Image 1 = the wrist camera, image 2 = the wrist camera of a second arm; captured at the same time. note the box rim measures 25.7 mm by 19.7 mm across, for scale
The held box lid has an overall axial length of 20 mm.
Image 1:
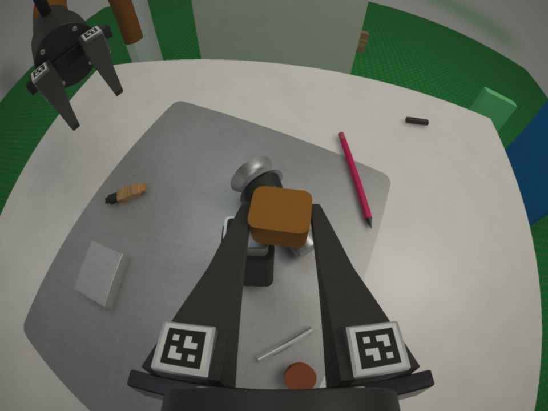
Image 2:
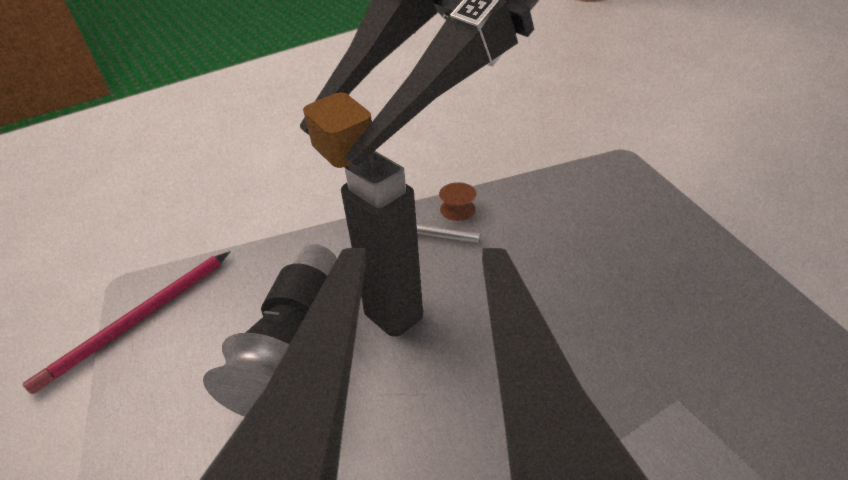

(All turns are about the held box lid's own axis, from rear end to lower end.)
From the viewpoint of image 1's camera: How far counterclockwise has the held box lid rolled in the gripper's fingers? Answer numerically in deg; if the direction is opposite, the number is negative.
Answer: -7.9

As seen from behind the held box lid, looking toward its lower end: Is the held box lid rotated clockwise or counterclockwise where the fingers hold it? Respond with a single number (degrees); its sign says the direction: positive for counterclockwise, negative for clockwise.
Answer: -7.9

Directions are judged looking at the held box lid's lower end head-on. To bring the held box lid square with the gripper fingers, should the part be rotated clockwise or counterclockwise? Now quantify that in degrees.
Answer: Clockwise, 7.9°

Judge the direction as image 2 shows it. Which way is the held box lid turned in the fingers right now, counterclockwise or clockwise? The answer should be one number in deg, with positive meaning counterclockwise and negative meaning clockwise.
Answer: -7.9
